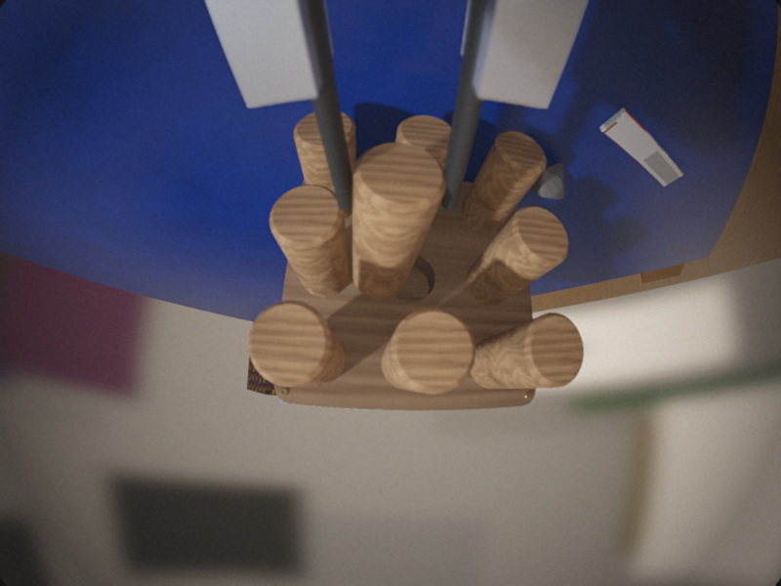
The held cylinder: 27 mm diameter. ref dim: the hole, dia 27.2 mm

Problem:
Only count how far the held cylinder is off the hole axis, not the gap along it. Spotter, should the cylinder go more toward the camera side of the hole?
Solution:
No
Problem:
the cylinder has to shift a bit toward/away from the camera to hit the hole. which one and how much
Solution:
away, 6 mm
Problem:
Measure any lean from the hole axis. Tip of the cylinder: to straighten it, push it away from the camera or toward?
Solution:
Away
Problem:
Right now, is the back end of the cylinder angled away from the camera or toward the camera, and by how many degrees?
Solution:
Away from the camera, 3 degrees
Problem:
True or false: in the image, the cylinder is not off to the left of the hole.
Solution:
False
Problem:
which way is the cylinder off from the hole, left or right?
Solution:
left
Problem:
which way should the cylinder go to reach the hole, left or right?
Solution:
right
